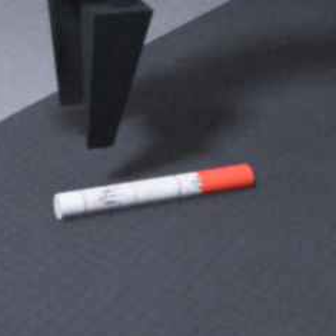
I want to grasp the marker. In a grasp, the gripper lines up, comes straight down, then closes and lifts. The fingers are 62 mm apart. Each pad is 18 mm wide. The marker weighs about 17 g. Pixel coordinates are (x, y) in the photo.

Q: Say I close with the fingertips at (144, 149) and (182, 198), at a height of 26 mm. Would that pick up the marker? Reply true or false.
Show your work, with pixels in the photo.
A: Way in: clear.
Between the pads: nothing. They close 10 mm short of it.
Answer: false
